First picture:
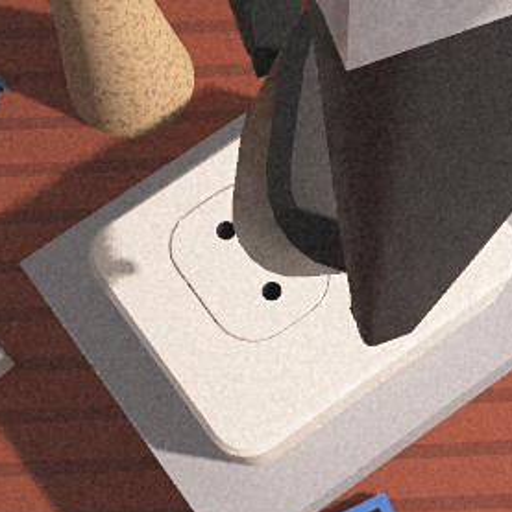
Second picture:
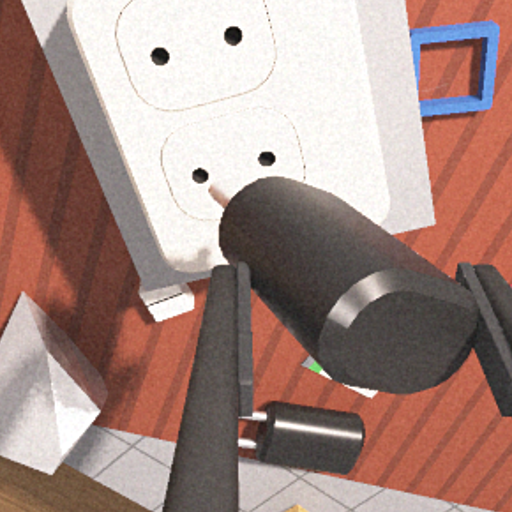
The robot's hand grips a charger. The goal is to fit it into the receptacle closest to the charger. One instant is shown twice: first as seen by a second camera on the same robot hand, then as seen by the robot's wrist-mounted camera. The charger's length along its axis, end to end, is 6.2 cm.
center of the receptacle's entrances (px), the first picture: (248, 260)
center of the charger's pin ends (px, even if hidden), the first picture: (281, 194)
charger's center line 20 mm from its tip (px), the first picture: (300, 179)
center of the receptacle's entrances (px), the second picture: (233, 167)
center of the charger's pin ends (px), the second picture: (251, 199)
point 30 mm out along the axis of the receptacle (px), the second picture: (234, 223)
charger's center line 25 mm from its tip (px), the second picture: (302, 245)
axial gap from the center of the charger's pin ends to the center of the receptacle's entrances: 34.8 mm
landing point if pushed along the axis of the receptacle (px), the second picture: (247, 136)
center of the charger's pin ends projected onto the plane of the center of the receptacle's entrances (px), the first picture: (289, 261)
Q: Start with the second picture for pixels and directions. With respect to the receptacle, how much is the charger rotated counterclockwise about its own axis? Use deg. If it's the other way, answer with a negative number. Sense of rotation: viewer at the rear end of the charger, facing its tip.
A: -43
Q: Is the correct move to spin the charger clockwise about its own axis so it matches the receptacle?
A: no
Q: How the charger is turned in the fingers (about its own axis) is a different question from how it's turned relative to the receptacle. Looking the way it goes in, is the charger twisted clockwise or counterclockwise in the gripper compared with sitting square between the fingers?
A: It's twisted clockwise in the gripper.
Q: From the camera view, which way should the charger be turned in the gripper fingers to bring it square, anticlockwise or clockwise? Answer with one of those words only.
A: anticlockwise
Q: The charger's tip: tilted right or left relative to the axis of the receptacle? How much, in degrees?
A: 23° left
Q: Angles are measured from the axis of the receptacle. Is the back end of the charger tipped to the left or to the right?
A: right
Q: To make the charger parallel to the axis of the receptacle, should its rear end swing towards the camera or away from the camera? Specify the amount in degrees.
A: 4° away
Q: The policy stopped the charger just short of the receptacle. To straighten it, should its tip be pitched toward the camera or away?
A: Its tip should be pitched toward the camera.
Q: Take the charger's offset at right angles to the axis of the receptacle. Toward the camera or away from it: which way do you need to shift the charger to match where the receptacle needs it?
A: Away
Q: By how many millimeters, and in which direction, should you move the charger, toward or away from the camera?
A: 8.9 mm away from the camera
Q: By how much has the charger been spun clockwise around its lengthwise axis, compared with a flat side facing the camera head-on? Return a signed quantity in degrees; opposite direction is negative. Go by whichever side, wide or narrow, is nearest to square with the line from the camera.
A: -20
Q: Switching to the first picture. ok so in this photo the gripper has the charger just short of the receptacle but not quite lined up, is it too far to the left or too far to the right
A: too far to the right
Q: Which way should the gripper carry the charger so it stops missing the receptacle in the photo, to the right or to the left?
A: It should carry it to the left.
